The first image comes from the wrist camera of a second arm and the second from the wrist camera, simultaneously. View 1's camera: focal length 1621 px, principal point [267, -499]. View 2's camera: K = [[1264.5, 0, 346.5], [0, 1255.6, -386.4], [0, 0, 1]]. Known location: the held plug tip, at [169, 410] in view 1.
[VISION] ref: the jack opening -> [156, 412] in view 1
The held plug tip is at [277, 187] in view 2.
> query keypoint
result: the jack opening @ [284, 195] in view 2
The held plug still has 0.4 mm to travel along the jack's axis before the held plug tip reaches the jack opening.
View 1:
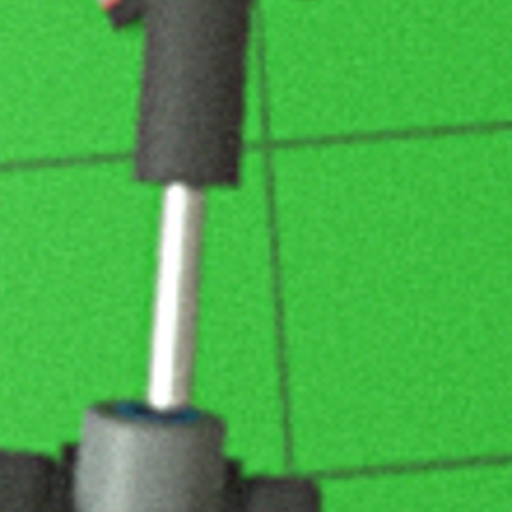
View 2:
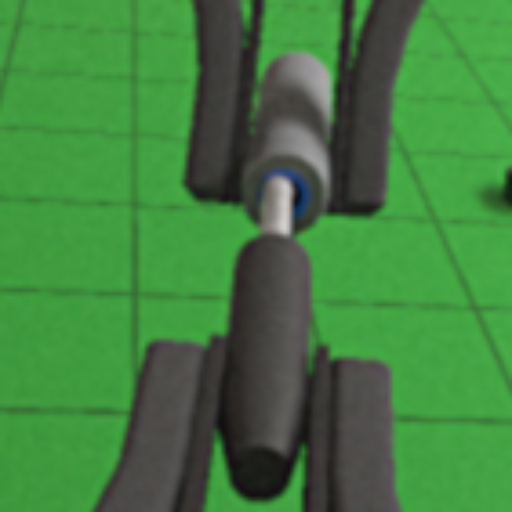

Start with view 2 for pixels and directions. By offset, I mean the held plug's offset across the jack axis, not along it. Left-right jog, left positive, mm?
-1 mm

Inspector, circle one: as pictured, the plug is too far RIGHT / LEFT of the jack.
Left

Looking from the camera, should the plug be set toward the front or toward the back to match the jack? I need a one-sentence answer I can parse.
It should be set toward the back.

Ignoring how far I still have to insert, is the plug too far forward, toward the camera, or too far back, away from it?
It's too far forward.

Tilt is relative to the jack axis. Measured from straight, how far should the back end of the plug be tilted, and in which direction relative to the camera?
7°, toward the camera

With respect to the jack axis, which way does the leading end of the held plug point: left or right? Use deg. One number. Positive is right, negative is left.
-2

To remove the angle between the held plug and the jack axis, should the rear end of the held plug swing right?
no
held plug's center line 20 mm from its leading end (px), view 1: [188, 159]
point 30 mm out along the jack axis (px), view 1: [194, 46]
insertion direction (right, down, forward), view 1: [-0.09, 0.94, -0.33]
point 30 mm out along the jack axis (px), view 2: [272, 310]
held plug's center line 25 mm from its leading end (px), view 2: [270, 305]
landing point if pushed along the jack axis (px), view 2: [277, 186]
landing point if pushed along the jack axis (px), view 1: [168, 416]

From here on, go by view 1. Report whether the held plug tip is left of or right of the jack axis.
right

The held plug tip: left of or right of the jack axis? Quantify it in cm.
0.1 cm right
